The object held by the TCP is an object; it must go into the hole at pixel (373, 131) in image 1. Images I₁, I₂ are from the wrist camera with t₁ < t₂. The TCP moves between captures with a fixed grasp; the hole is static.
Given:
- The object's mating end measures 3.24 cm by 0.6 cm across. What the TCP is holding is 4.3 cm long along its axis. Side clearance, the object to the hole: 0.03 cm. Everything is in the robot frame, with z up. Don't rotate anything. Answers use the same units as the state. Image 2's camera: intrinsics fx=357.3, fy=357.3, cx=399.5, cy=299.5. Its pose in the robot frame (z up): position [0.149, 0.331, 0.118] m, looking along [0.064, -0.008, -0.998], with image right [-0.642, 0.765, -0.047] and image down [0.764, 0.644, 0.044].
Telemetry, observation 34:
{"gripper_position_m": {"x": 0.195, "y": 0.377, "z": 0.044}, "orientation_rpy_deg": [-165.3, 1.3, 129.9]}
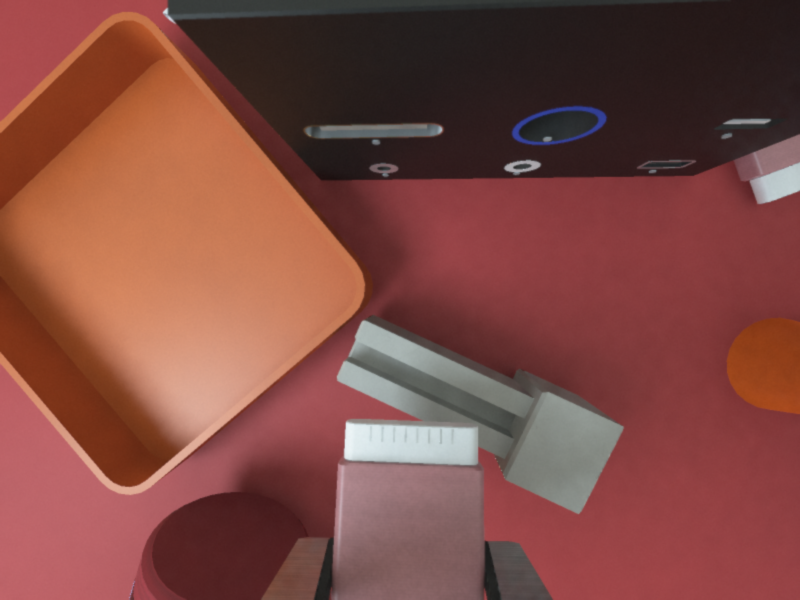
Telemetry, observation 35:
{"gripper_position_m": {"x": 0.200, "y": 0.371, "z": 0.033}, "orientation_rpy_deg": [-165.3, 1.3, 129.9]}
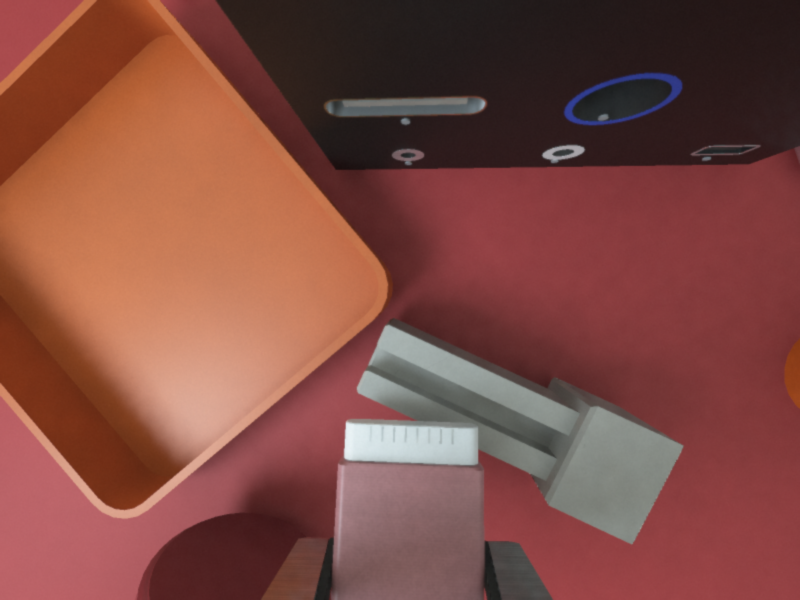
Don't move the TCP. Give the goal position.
{"x": 0.200, "y": 0.371, "z": 0.033}
